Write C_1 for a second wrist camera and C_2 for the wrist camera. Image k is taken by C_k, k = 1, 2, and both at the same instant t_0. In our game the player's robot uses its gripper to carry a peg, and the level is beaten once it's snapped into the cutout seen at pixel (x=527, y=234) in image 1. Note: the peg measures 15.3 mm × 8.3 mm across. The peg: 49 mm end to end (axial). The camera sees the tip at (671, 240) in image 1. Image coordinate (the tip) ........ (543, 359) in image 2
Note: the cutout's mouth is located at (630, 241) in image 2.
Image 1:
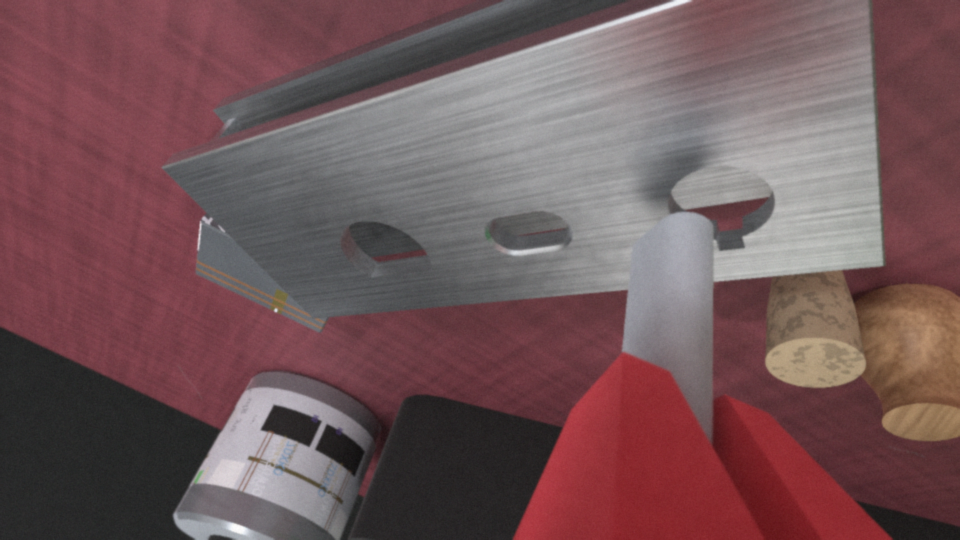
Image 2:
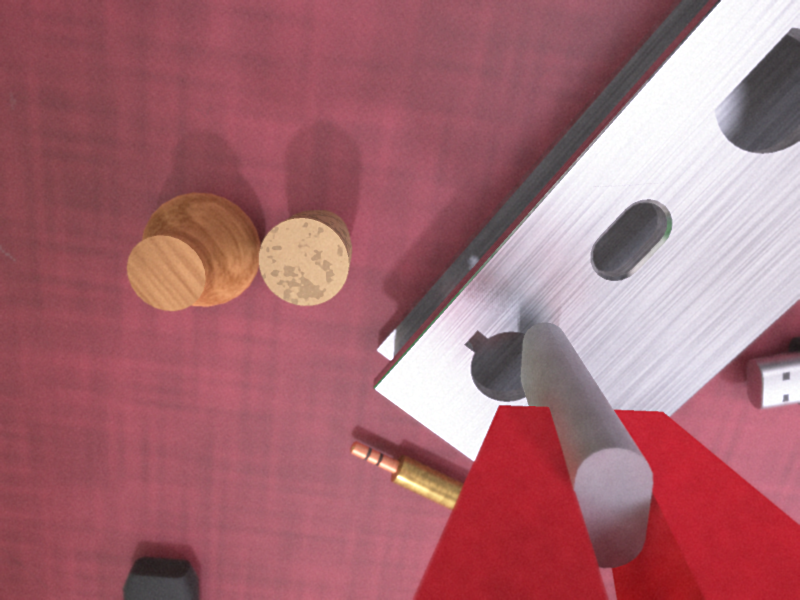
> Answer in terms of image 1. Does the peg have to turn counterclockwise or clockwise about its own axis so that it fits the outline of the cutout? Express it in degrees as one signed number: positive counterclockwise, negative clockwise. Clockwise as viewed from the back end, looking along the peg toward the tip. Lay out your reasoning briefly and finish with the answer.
Across its tip, its midline runs from (649, 230) to (692, 249)
Matched to the cutout, that would run from (664, 224) to (677, 255)
So it's rolled about 39° counterclockwise
Answer: -39
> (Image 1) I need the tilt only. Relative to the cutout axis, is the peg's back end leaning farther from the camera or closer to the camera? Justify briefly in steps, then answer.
If it were straight, the peg would be seen about 46° from end-on
It's seen about 52° from end-on
Its back end leans 52 - 46 = 6° farther from the camera, so its tip points closer to the camera
Answer: farther
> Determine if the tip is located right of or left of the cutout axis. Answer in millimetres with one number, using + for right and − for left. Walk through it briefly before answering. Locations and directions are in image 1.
Tip at (671, 240), cutout at (527, 234)
Gap along the axis ≈ 7.4 mm
Pushed straight in, it lands at (674, 208)
Its miss has a component of 137.6 px right
Scale that way ≈ 5.63 px/mm
Offset = 137.6 / 5.63 = 24.4 mm
Answer: 24.4
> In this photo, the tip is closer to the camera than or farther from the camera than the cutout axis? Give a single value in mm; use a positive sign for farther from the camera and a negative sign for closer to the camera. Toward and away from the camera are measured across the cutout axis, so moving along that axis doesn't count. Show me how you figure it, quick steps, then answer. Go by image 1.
Image 1: tip at (671, 240), cutout at (527, 234)
Image 2: tip at (543, 359), cutout at (630, 241)
Let g be the gap along the axis, d the offset away from image 1's camera, and s the offset to the right in image 1
s ≈ 24.4 mm
In image 1 it looks -5.7 mm out along the axis: 0.74 g + 0.66 d - 0.09 s = -5.7
In image 2 it looks -1.7 mm out along the axis: 0.42 g - 0.7 d - 0.58 s = -1.7
Solving: g = 7.3 mm, d = -13.4 mm
Answer: -13.4
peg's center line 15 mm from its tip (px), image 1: (666, 320)
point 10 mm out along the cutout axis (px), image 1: (515, 273)
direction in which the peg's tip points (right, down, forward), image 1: [0.21, -0.81, 0.54]
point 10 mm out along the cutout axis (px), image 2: (652, 252)
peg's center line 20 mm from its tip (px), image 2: (562, 402)
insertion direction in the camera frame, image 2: [0.01, -0.32, 0.95]
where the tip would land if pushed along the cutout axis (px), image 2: (534, 345)
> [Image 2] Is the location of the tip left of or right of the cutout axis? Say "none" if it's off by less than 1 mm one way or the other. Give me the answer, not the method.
left
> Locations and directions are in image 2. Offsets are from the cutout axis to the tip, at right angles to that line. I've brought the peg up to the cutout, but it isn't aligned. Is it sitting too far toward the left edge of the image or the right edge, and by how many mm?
The left edge, 17.1 mm
